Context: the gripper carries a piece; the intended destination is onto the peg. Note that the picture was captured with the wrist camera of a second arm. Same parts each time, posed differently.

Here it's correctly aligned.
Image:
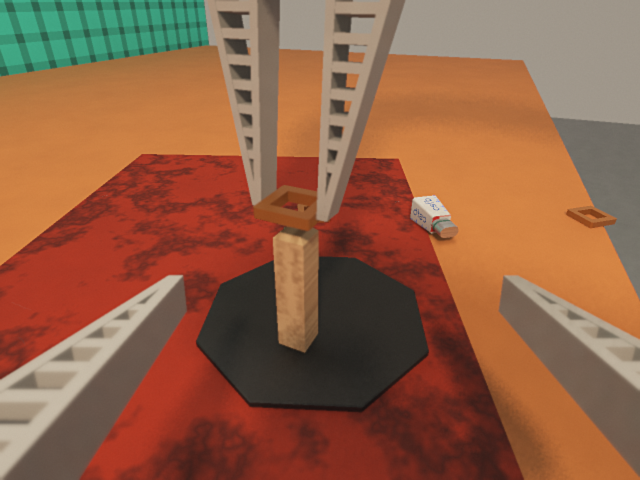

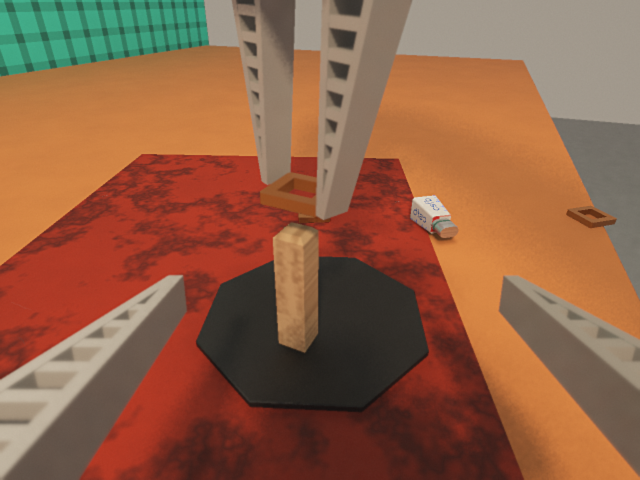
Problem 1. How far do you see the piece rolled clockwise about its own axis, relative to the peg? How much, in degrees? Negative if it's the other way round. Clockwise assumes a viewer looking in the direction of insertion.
-1.4
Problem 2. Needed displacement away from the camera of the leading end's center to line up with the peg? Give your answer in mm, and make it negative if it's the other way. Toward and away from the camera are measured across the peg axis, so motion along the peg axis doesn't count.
1.2
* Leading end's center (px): (302, 199)
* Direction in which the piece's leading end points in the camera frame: [-0.04, 0.87, 0.49]
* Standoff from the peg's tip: 12.9 mm

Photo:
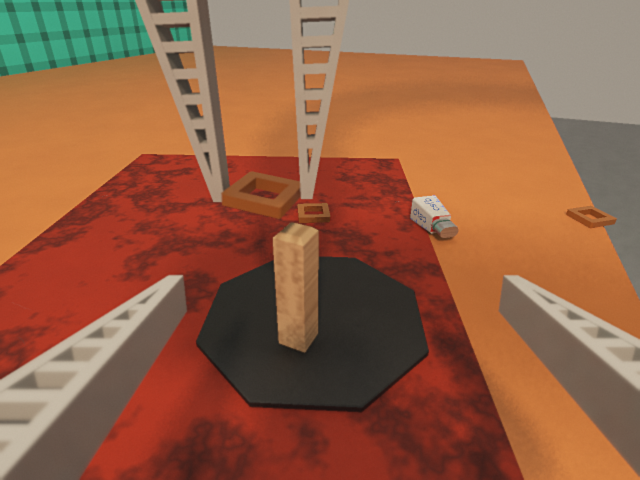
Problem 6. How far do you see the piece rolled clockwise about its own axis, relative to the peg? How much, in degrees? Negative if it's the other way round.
-6.2
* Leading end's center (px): (264, 199)
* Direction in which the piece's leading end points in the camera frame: [-0.07, 0.85, 0.52]
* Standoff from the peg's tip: 12.5 mm

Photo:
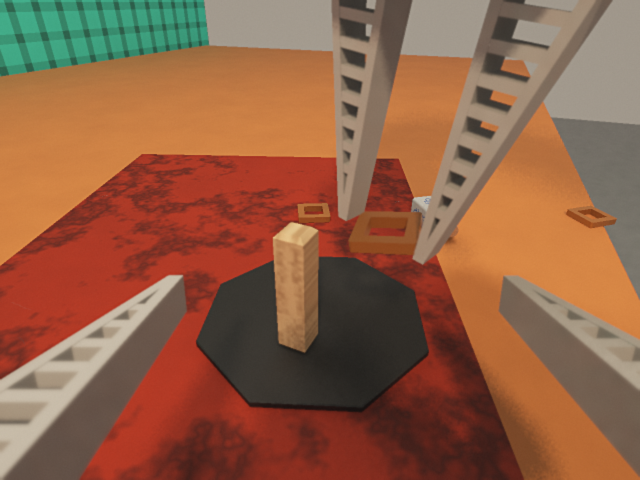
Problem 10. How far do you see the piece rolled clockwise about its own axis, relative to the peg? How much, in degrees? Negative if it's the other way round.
-9.2
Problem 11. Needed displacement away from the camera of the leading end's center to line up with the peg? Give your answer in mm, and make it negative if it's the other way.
8.8
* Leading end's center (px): (387, 237)
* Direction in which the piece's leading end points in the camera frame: [0.13, 0.87, 0.48]
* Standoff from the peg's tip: 3.0 mm

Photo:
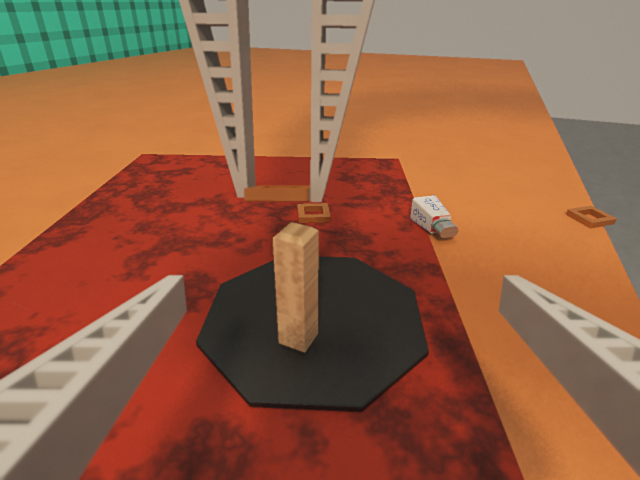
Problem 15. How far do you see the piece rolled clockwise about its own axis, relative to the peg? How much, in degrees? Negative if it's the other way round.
-18.4
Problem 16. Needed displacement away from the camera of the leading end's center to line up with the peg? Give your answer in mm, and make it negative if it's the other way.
-2.3
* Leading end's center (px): (282, 199)
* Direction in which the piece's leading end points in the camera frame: [0.00, 0.99, 0.16]
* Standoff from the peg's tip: 11.4 mm

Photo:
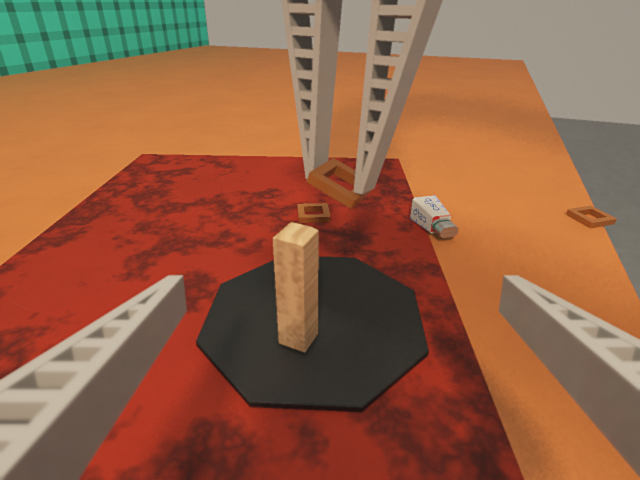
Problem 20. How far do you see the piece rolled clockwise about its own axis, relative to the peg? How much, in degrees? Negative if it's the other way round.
3.1
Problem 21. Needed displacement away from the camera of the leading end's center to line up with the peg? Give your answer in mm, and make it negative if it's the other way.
-25.4
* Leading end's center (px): (339, 186)
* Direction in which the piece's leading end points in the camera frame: [-0.32, 0.75, 0.59]
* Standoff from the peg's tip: 6.4 mm

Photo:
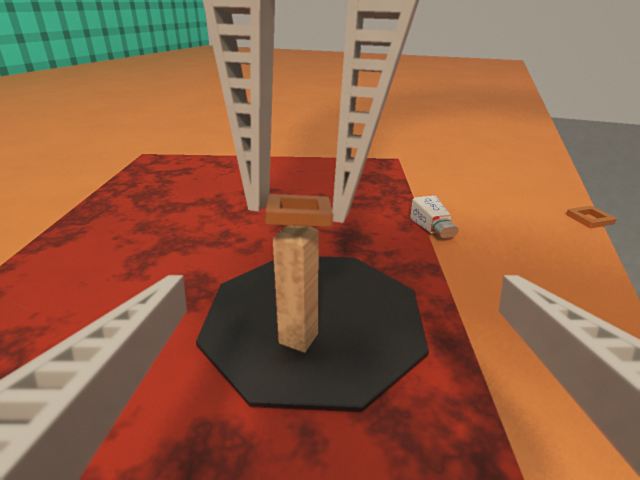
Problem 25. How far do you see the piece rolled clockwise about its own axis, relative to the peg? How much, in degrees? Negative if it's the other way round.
-28.6
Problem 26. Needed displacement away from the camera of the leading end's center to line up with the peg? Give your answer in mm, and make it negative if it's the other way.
5.1
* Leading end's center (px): (298, 215)
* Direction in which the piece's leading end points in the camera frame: [-0.07, 0.94, 0.35]
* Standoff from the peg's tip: 8.3 mm

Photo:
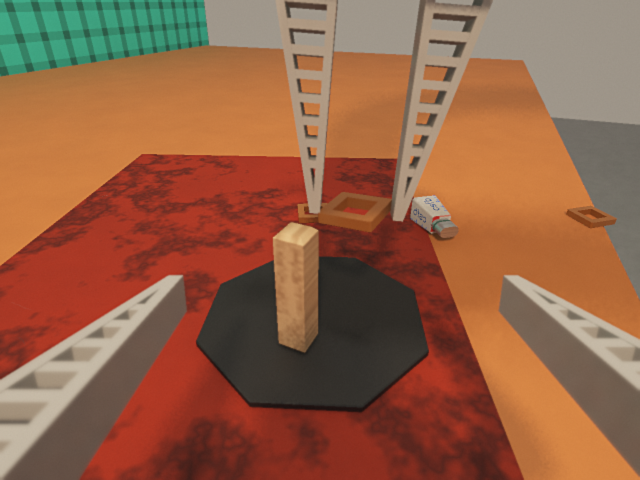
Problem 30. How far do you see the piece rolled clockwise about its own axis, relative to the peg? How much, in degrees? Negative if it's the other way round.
3.5
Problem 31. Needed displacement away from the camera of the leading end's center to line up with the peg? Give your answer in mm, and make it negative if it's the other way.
-9.6
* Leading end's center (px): (355, 216)
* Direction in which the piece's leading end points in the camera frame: [0.06, 0.88, 0.46]
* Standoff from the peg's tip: 1.0 mm
